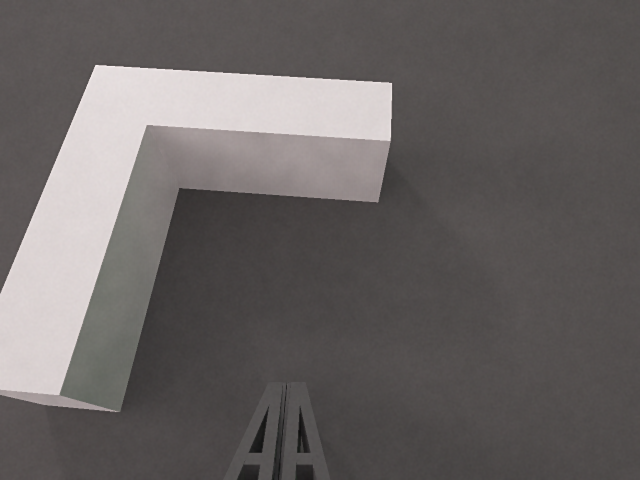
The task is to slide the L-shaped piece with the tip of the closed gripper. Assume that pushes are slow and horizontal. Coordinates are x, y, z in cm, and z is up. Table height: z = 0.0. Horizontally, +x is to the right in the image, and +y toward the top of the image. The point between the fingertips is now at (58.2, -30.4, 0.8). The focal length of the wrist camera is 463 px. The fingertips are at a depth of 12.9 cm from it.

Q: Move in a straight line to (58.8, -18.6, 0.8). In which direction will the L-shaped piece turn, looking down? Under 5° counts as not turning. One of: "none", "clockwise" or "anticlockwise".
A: anticlockwise
